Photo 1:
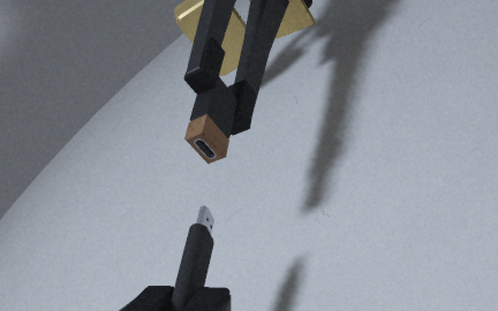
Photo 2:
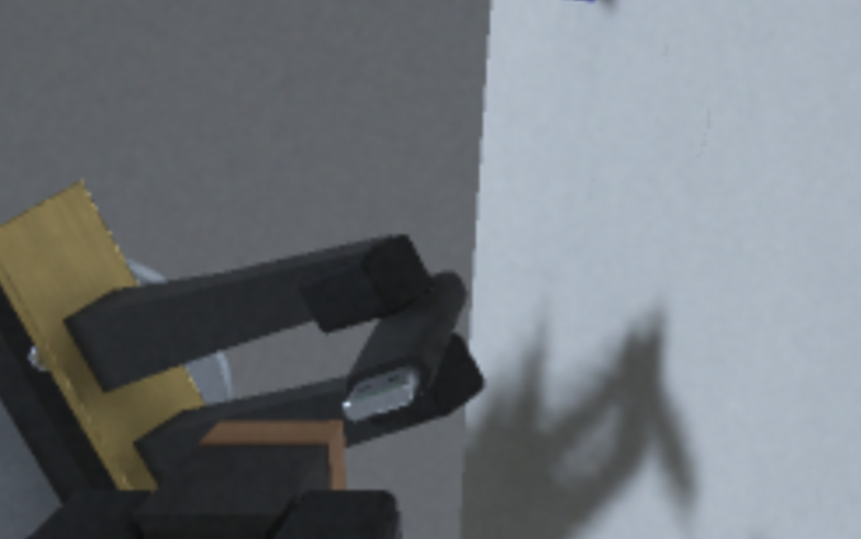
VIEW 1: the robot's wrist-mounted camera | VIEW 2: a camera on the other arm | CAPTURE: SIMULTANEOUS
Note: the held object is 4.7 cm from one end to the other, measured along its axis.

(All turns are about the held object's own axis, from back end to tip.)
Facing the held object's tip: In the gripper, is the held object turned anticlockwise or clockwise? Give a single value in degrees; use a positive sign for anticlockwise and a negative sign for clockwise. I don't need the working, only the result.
-7.3
